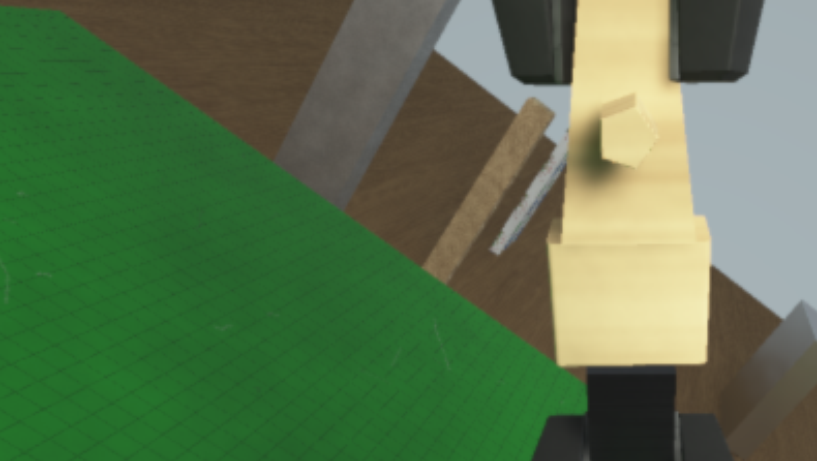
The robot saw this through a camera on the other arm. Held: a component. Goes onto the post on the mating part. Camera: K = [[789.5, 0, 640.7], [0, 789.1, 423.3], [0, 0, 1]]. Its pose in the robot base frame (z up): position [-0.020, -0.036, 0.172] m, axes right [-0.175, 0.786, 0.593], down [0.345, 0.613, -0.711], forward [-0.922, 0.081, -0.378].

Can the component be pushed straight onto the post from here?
Yes. It's lined up and straight, so guide it straight on.
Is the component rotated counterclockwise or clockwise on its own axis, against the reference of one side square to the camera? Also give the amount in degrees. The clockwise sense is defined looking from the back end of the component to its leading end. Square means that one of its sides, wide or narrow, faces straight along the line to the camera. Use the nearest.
0°
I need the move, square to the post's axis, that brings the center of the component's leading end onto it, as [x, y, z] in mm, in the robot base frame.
[0.0, 0.0, 0.0]
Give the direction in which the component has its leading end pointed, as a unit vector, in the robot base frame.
[-0.20, 0.57, -0.80]
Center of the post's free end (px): (631, 369)
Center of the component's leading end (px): (630, 349)
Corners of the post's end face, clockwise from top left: (586, 365), (675, 364), (676, 373), (585, 374)
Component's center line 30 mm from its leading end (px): (625, 38)
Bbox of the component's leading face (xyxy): [555, 332, 706, 368]
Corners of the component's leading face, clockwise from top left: (560, 334), (700, 332), (706, 365), (555, 368)
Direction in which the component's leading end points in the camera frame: [0.01, 0.85, 0.53]
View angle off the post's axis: 62°
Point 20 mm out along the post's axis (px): (629, 183)
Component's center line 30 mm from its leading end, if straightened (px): (627, 38)
